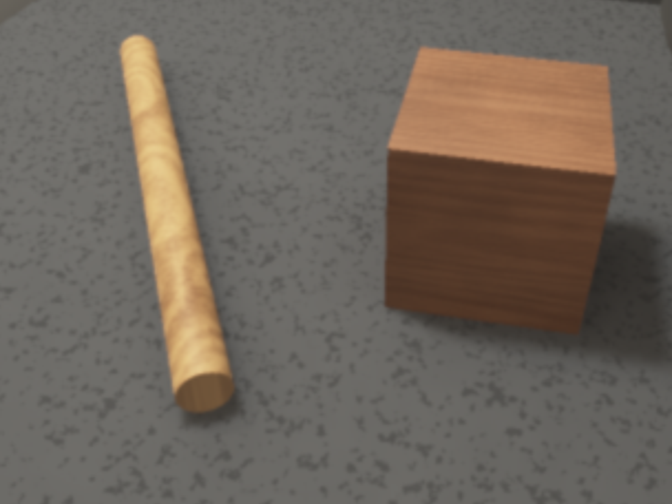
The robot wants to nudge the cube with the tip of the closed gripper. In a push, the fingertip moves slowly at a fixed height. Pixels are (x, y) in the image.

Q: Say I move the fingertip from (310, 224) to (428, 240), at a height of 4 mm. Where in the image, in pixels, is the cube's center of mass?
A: (496, 185)

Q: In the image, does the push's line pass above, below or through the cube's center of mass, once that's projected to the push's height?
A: Through it

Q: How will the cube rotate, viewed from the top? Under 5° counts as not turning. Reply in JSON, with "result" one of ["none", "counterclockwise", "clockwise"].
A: {"result": "none"}
